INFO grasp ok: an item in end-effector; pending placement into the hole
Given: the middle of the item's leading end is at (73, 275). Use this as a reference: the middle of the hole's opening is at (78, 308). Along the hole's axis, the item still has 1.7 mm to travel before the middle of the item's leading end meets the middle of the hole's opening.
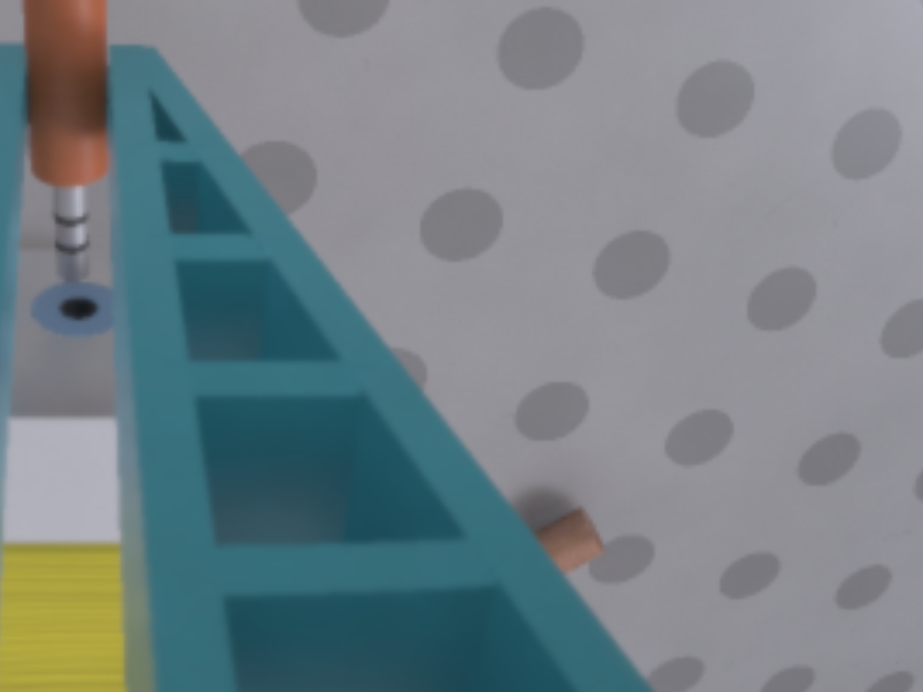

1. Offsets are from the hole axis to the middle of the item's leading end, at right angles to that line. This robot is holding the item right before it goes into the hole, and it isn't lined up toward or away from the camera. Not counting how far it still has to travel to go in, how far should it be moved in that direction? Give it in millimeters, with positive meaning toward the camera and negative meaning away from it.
+4 mm

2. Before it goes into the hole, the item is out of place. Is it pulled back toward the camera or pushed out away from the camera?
Pushed out

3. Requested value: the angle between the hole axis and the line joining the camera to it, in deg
54.4°

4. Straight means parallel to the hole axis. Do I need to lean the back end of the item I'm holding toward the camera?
No.

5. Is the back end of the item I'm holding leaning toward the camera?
Yes.

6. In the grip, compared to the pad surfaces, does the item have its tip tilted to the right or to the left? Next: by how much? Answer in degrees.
Right, 2.4°

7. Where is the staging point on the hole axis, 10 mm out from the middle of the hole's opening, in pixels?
(78, 228)

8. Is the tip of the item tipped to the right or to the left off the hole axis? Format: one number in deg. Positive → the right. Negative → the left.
1.3

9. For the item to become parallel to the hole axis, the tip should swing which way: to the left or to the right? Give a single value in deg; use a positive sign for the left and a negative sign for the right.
1.3

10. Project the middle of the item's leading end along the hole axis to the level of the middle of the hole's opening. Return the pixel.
(73, 288)

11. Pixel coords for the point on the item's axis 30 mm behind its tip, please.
(65, 24)

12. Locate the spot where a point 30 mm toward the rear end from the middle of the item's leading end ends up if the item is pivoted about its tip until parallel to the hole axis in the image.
(72, 17)

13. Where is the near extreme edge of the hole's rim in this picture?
(78, 319)

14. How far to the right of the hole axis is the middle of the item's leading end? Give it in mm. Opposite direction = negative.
-1

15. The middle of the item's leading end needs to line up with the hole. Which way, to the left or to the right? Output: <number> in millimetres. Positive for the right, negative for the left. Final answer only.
1
